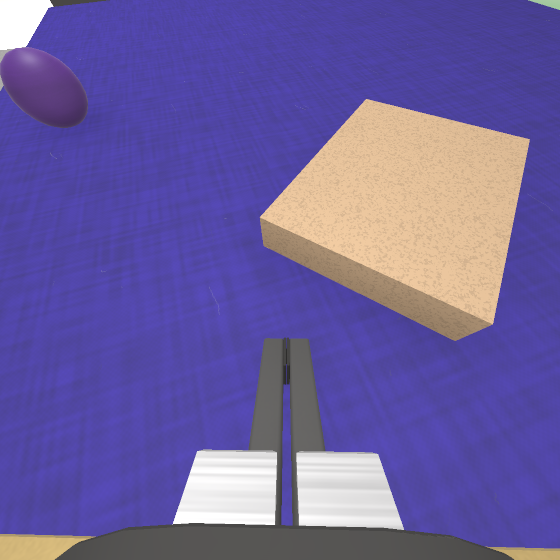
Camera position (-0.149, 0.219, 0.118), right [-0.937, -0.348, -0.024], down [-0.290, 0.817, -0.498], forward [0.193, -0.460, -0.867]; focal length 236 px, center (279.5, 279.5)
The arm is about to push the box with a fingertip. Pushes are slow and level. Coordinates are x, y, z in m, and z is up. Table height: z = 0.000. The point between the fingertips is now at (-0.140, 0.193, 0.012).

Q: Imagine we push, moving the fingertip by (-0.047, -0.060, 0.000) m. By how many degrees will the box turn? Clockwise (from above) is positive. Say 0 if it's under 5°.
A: -12
